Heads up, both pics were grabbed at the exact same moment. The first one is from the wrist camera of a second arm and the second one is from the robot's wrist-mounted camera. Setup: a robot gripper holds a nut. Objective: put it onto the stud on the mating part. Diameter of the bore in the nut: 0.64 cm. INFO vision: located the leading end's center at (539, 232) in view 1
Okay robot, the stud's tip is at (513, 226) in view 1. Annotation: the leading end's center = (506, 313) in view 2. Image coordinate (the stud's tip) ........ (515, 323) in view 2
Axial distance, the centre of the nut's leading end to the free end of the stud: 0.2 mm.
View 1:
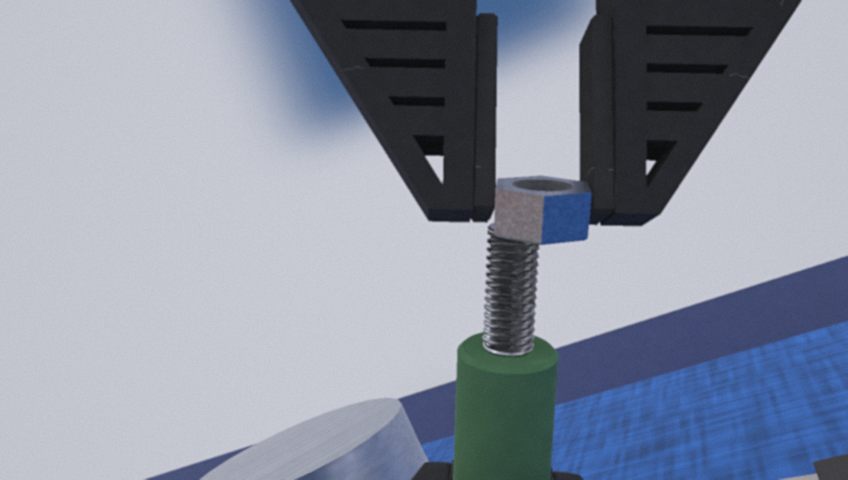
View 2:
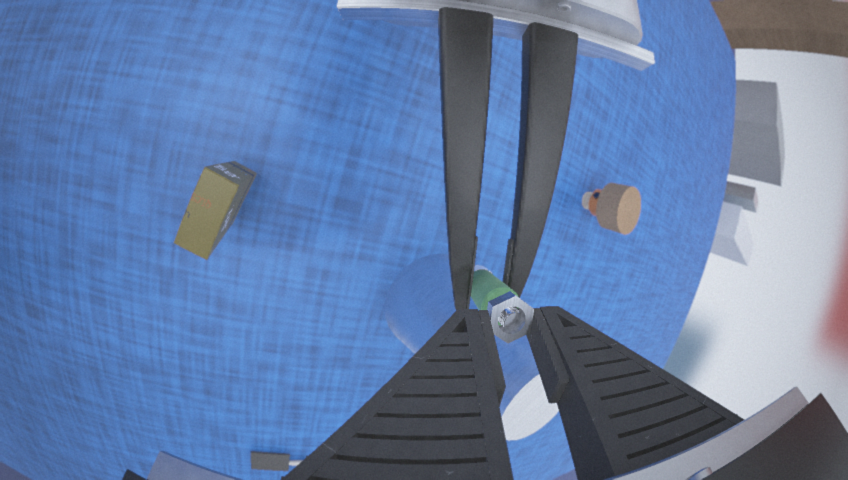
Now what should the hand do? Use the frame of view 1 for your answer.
Move the nut 2.8 mm to the left and 2.4 mm further from the camera. Then guide it straight on.
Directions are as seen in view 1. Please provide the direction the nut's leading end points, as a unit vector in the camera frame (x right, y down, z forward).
[-0.02, 0.96, 0.27]
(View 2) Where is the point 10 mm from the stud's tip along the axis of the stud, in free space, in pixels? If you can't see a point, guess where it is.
(528, 338)
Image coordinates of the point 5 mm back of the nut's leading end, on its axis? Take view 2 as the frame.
(511, 320)
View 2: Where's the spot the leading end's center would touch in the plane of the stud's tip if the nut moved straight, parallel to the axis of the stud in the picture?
(506, 313)
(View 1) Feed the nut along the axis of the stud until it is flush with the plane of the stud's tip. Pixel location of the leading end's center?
(539, 233)
